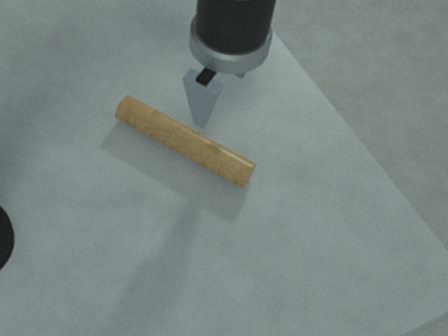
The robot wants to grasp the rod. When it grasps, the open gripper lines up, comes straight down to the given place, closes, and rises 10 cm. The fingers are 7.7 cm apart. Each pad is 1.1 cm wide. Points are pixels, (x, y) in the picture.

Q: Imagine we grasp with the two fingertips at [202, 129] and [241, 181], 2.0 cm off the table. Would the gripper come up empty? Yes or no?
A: Yes
